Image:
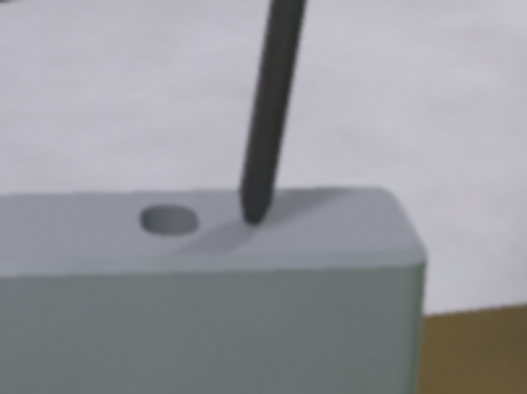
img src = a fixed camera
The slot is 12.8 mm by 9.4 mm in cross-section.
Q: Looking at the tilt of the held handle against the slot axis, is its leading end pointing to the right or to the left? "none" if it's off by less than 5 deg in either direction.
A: Left
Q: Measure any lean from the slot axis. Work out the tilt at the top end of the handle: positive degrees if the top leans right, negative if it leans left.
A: +7°
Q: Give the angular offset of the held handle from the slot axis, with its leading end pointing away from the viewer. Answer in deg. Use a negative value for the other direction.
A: -1
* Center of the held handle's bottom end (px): (251, 218)
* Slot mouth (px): (169, 220)
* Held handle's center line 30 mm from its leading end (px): (281, 39)
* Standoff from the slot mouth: 1 mm
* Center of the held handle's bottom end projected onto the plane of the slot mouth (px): (251, 222)
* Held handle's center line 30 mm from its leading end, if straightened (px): (259, 38)
